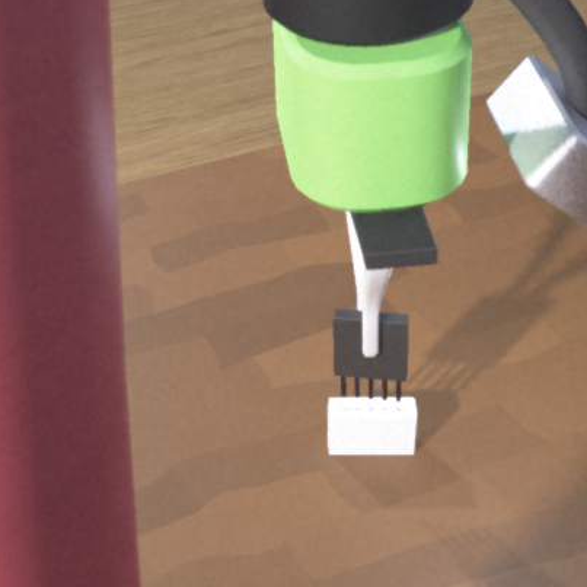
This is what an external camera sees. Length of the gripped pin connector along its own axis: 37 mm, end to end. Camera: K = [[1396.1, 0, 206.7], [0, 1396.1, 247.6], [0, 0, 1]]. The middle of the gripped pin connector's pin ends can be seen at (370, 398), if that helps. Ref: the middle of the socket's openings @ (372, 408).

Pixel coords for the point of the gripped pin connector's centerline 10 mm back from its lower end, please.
(370, 376)

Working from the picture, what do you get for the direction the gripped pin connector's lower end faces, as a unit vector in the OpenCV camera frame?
[0.07, 0.84, 0.54]

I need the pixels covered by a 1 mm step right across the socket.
2.7

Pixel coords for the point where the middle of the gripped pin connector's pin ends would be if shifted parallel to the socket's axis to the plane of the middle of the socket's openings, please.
(370, 413)

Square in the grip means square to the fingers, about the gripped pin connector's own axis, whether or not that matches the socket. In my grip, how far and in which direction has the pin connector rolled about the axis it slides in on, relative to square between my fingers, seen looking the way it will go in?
17° clockwise

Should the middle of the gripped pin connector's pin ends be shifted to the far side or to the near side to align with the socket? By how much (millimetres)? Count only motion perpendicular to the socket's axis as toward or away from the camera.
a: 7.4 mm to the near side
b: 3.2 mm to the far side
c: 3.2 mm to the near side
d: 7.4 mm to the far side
b

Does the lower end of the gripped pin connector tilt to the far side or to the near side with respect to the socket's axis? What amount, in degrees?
0°

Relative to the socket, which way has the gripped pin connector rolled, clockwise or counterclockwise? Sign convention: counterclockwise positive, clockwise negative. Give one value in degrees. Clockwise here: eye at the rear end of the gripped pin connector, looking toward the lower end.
-11

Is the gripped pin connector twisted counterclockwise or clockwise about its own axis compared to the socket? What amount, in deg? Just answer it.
11° clockwise

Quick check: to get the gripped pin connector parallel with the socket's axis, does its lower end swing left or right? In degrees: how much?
2° left

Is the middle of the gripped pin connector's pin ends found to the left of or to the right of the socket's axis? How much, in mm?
0.7 mm left
